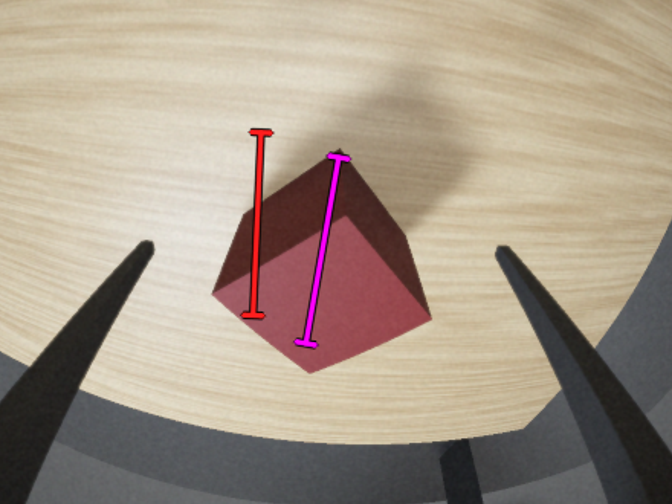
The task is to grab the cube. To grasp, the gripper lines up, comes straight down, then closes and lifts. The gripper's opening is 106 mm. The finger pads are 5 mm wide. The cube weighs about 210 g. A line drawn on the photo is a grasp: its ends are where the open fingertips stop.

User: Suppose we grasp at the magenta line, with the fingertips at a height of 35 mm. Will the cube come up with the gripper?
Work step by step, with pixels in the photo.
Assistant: Open fingertips: (305, 343) and (338, 157)
Way in: clear.
The fingers overlap it by 27 mm from their tips.
Width at the pads: 86 mm
Once gripped, the pads press on it head-on.
Weight: about 210 g
Center of mass: (325, 262), 3 mm horizontally from the middle of where it's gripped
The pads can hold that.
Answer: Yes
